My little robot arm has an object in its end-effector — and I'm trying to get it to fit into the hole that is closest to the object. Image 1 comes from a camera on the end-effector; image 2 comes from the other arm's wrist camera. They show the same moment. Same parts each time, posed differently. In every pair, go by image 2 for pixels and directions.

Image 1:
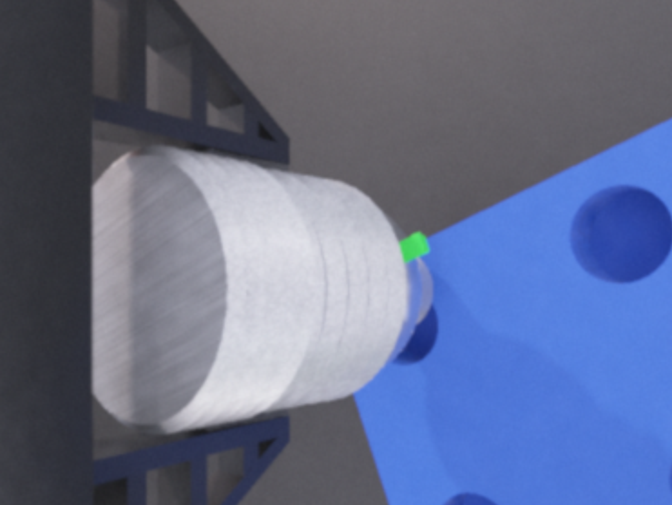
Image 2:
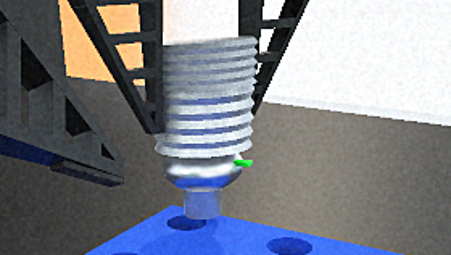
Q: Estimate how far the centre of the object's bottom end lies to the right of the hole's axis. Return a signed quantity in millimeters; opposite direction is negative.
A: 7

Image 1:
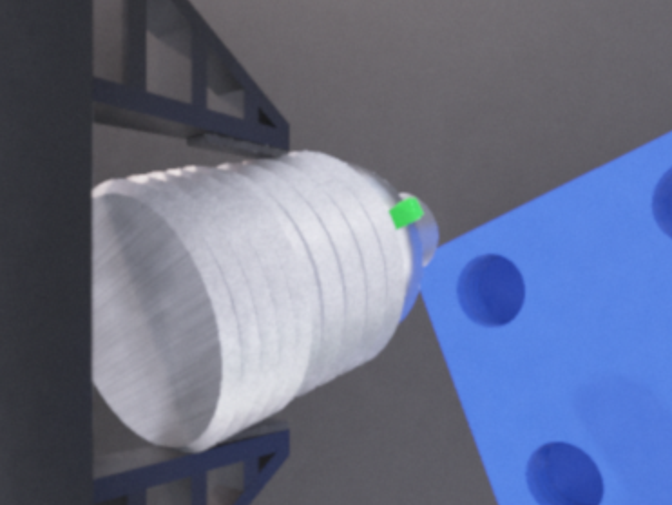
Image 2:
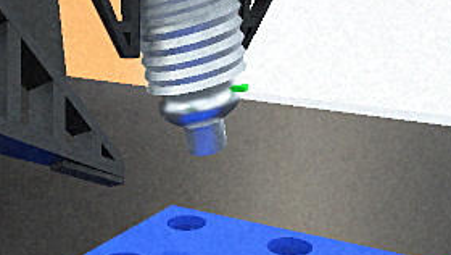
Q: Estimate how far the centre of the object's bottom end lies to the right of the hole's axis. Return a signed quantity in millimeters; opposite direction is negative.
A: 8

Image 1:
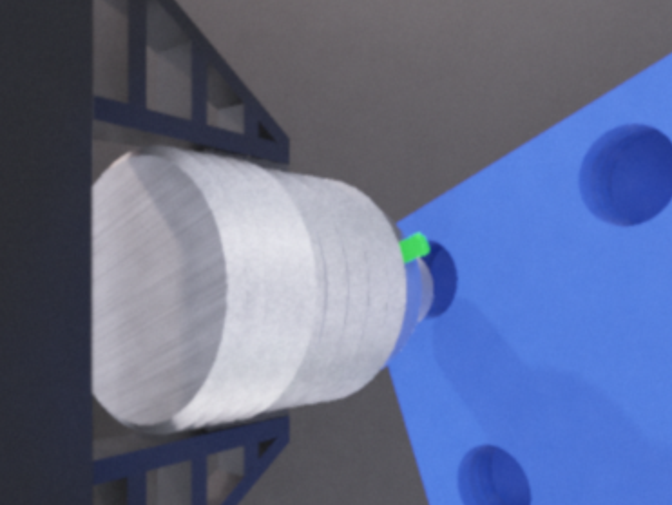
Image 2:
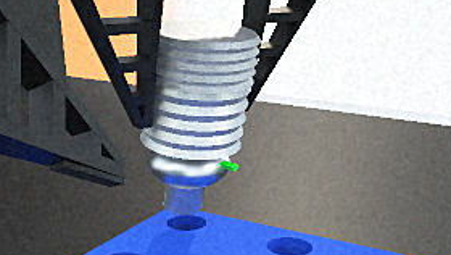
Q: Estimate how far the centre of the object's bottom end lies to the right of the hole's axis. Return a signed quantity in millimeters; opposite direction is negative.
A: -2

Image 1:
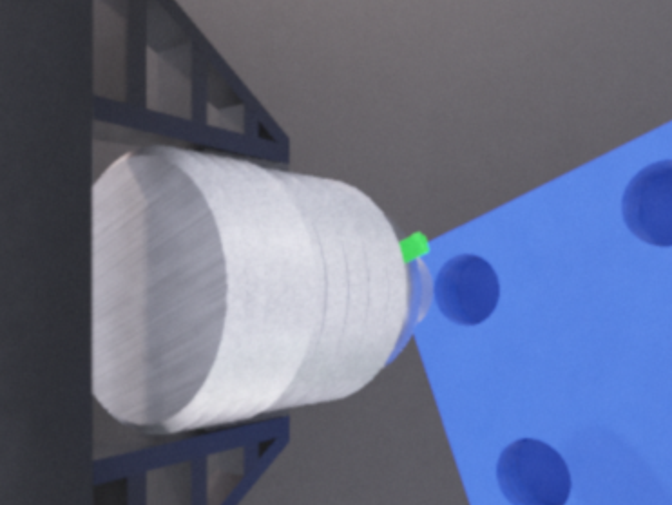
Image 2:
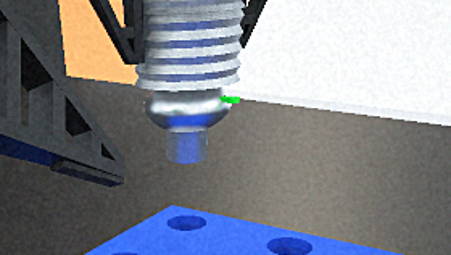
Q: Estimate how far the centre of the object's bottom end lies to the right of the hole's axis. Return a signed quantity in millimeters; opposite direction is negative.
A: 0

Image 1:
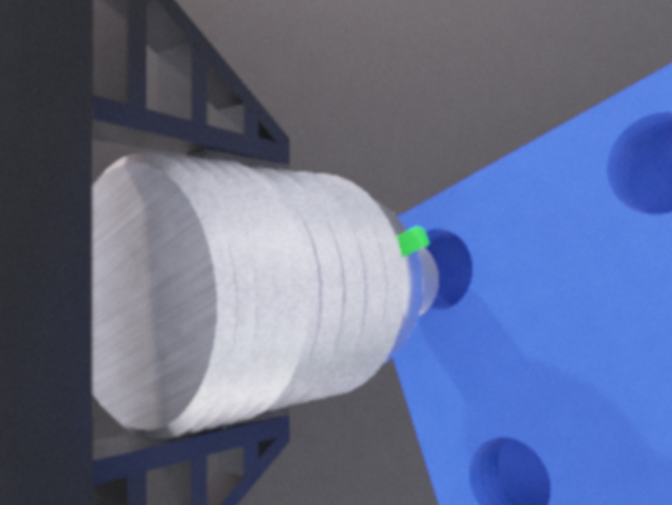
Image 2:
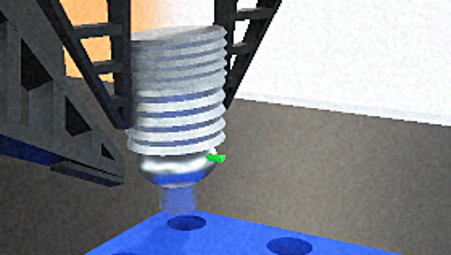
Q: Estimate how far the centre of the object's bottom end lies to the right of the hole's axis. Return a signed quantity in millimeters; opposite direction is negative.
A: -3
